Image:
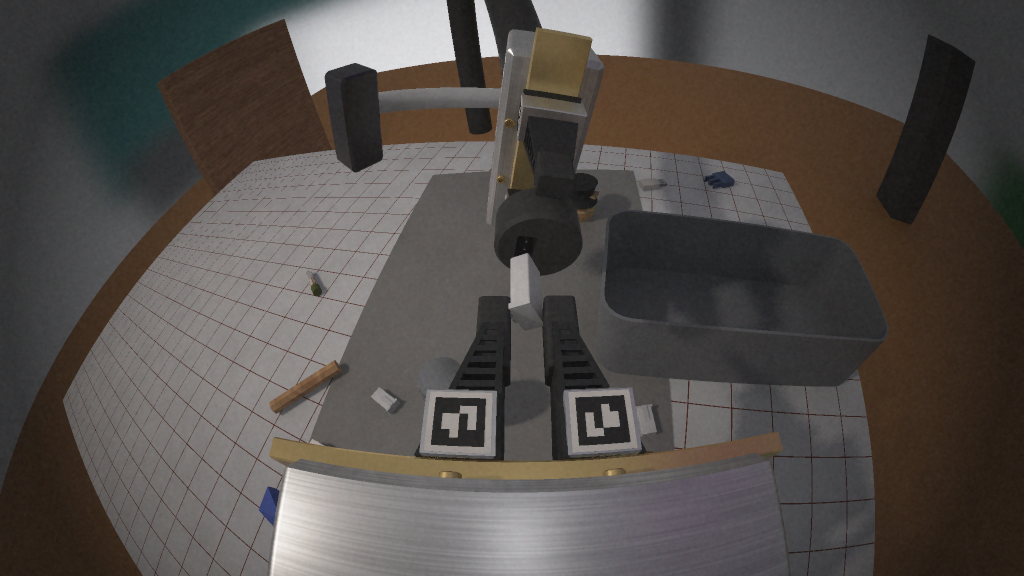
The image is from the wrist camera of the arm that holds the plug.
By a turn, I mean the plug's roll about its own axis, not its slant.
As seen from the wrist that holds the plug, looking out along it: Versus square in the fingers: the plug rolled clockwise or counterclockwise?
Counterclockwise

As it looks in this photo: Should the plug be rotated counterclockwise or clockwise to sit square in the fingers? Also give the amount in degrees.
Clockwise, 24.0°

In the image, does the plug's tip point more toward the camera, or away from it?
Away

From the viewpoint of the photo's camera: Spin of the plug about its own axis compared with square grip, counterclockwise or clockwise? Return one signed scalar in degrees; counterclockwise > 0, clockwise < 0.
24.0

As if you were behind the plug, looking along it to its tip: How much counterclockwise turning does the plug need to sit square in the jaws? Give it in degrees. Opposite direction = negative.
-24.0
